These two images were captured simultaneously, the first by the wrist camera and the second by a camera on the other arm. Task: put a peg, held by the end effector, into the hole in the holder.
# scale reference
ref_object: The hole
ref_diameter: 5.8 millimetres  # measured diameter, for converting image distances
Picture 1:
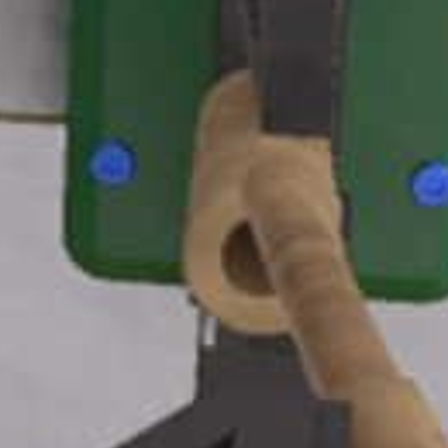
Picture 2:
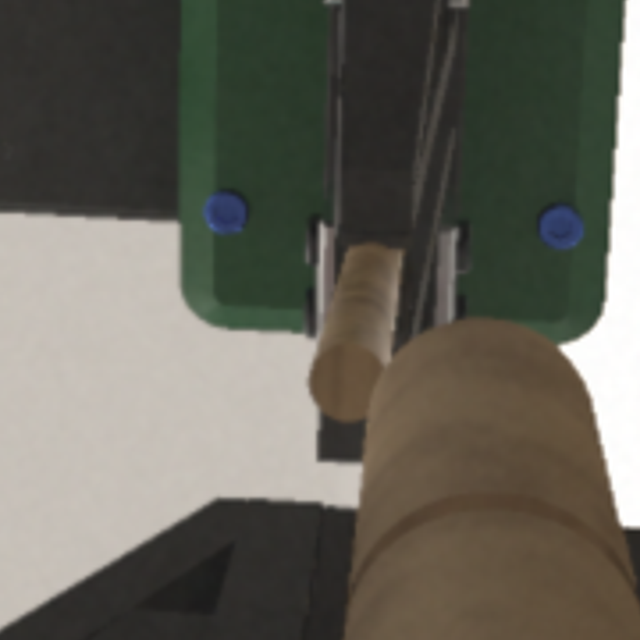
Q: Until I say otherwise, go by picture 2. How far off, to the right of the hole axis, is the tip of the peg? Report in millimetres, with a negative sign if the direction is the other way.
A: -6.7

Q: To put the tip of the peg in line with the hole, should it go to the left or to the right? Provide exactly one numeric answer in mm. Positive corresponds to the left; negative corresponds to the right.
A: -6.7

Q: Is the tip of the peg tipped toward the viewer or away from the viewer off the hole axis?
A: toward

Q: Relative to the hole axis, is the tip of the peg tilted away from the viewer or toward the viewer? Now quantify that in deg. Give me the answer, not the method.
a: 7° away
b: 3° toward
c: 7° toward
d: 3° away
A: c
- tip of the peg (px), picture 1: (272, 190)
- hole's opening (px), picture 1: (261, 260)
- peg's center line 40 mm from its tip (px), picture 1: (377, 431)
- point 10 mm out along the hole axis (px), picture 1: (261, 307)
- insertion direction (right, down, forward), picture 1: [0.13, -0.19, 0.97]
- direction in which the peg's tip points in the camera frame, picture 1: [0.01, -0.20, 0.98]
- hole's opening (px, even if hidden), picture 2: (481, 424)
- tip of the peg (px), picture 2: (347, 382)
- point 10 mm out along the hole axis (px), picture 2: (477, 364)
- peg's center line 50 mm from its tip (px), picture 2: (374, 257)
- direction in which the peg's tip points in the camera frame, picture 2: [-0.17, 0.09, -0.98]
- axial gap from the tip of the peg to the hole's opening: 6.4 mm
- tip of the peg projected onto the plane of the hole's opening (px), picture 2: (342, 421)
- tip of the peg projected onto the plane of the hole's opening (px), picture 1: (271, 165)

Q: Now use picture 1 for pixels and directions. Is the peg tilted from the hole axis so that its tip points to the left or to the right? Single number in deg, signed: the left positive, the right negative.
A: 7

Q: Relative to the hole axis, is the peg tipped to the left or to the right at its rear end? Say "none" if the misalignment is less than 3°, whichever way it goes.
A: right
